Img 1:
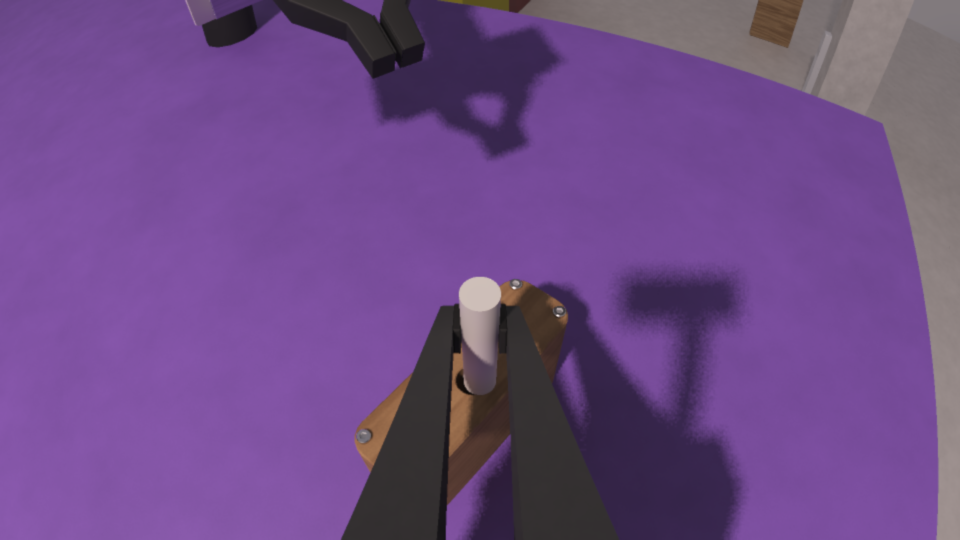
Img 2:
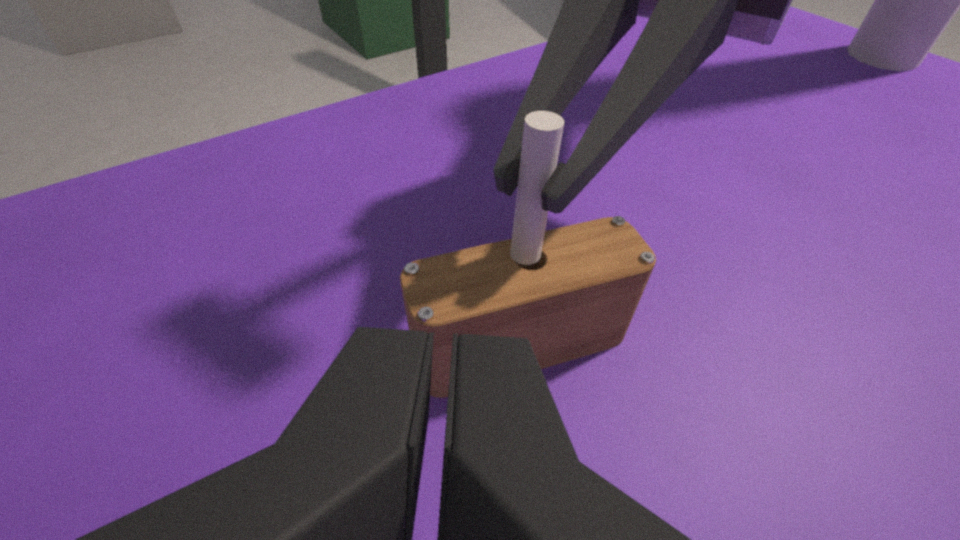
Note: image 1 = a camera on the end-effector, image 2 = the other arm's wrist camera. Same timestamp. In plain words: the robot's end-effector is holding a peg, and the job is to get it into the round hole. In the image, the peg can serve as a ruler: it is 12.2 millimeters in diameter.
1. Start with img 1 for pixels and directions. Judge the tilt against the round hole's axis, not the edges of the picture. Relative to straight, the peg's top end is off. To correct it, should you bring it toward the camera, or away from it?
away
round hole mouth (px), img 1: (472, 379)
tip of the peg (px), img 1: (480, 380)
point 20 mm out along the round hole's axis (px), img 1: (471, 352)
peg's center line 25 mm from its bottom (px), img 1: (480, 348)
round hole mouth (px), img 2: (530, 258)
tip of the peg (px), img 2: (525, 253)
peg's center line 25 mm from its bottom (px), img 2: (532, 204)
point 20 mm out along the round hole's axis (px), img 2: (535, 220)
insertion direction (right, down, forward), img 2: [-0.01, 0.67, 0.74]
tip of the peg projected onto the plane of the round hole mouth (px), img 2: (525, 254)
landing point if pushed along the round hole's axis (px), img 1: (479, 380)

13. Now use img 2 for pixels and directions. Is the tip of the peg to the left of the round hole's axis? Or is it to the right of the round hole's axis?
left
